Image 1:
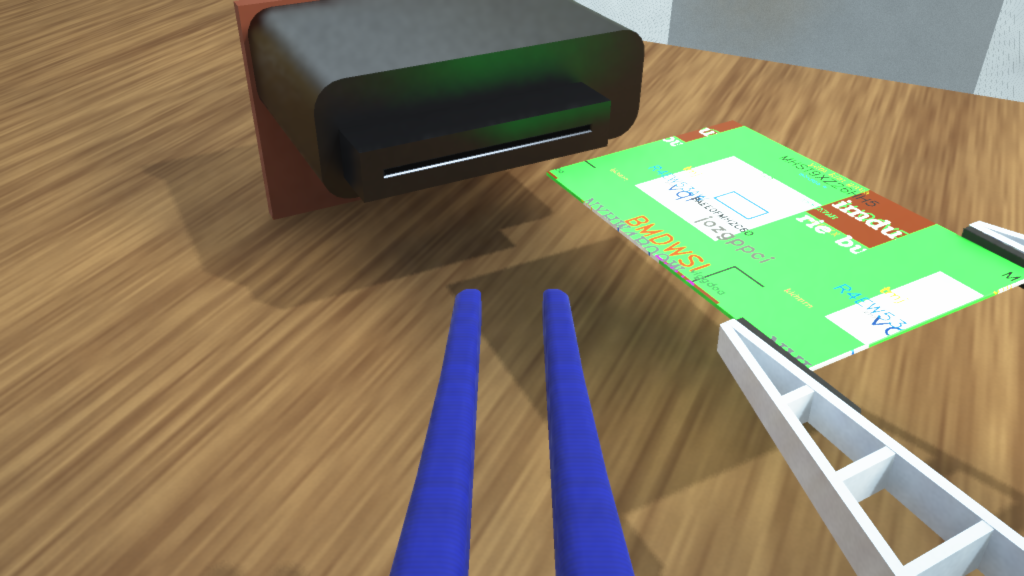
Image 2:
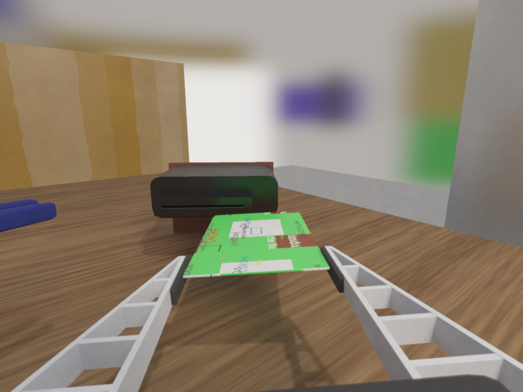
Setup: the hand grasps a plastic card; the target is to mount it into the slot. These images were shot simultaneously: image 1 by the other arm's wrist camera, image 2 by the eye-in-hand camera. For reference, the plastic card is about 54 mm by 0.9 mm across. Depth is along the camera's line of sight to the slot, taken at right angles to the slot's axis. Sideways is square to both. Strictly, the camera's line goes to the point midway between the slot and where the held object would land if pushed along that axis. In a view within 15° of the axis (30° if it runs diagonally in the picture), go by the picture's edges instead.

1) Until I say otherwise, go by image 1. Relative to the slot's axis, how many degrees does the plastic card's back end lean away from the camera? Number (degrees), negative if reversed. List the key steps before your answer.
If it were straight, the plastic card would be seen about 44° from end-on
It's seen about 41° from end-on
Its back end leans 44 - 41 = 3° toward the camera, so its tip points away from the camera
=> -3
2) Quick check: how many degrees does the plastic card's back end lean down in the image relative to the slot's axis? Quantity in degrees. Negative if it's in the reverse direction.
-1
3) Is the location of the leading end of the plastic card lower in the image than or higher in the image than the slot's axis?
higher
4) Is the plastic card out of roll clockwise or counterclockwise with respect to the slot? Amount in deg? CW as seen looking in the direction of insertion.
counterclockwise, 3°
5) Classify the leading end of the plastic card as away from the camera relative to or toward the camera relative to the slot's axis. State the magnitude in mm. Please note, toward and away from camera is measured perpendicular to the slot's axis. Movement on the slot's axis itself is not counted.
away, 28.0 mm
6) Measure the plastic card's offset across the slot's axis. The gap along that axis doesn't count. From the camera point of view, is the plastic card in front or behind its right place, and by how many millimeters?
Behind, 28.0 mm
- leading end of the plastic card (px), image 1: [643, 146]
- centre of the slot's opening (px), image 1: [493, 149]
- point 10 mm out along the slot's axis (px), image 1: [513, 166]
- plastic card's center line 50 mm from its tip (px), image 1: [782, 232]
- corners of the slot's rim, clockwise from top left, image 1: [387, 169], [588, 125], [588, 131], [388, 175]
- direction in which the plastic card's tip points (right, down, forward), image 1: [-0.45, -0.47, 0.76]
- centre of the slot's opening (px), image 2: [202, 206]
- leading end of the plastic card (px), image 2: [256, 213]
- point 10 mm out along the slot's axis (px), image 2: [200, 210]
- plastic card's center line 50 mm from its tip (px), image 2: [256, 239]
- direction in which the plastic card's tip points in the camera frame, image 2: [-0.02, -0.20, 0.98]
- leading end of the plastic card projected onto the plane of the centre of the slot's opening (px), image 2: [255, 208]
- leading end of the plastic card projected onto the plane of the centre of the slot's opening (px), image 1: [618, 129]
